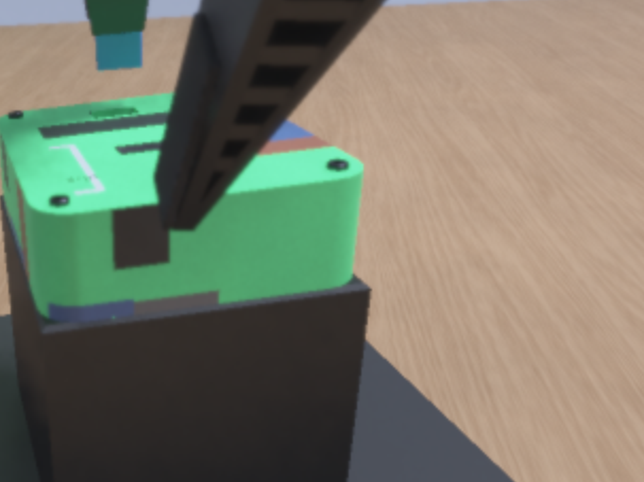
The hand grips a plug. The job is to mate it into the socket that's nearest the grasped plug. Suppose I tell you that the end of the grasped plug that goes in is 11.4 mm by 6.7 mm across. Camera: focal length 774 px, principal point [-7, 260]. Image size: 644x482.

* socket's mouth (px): [114, 112]
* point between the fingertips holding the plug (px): [114, 23]
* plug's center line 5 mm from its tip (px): [118, 46]
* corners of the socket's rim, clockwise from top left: [88, 111], [133, 106], [140, 113], [94, 118]
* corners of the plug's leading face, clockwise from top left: [97, 64], [142, 60], [142, 68], [96, 71]
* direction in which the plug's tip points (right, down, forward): [0.12, 0.87, 0.48]
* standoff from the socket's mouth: 10.6 mm
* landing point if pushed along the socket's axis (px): [120, 107]
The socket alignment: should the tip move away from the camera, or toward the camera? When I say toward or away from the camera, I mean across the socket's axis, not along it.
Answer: toward
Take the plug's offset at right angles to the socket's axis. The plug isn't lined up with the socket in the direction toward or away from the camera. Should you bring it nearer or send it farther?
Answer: Nearer
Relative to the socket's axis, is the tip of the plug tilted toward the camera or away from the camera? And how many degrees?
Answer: away, 4°
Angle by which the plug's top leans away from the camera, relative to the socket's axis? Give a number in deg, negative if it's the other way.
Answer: -4
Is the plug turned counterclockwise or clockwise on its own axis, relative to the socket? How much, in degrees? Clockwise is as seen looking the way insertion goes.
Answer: clockwise, 15°
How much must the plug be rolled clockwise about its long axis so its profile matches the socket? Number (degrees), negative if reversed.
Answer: -15
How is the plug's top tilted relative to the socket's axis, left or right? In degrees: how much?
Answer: left, 1°
